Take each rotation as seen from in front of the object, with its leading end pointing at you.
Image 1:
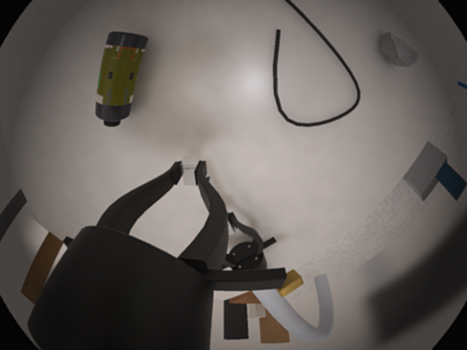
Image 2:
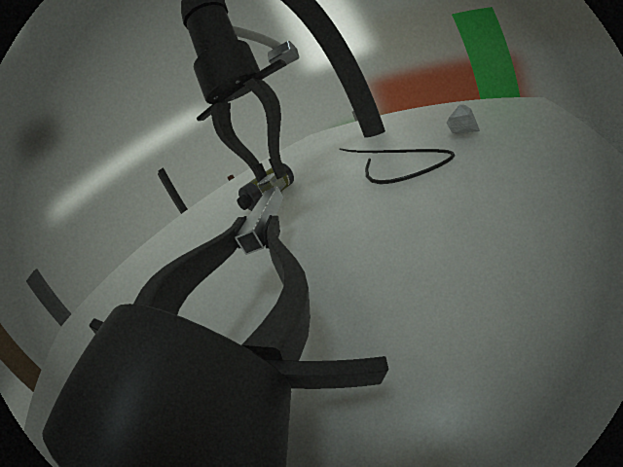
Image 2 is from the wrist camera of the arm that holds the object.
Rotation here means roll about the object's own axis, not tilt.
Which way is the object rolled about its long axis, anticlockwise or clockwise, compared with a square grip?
Clockwise

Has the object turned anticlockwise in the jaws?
No
